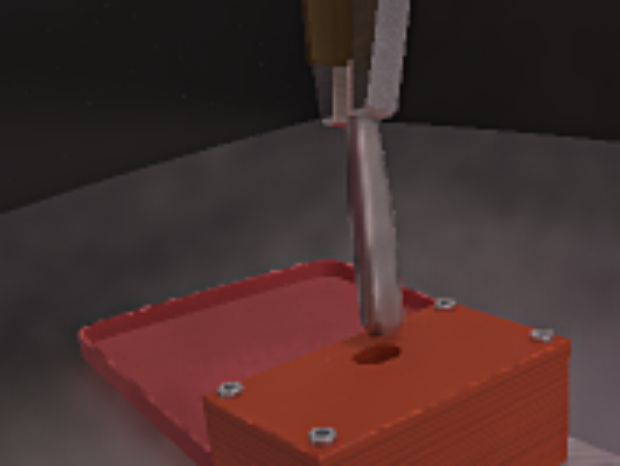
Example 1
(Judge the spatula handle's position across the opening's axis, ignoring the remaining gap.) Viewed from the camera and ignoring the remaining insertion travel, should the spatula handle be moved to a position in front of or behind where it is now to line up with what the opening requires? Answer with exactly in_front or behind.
in_front

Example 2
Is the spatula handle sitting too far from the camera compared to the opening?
Yes

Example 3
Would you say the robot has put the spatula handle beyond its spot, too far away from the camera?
Yes

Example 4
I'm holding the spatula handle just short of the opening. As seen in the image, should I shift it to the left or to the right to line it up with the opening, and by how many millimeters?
To the left, 2 mm

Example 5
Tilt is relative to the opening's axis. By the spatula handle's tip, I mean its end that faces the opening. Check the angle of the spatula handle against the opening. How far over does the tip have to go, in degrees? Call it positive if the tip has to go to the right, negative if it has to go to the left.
-2°

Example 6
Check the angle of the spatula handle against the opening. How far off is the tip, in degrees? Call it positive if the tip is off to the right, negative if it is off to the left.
+2°

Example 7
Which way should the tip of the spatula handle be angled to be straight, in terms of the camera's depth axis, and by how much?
Away from the camera, 17°
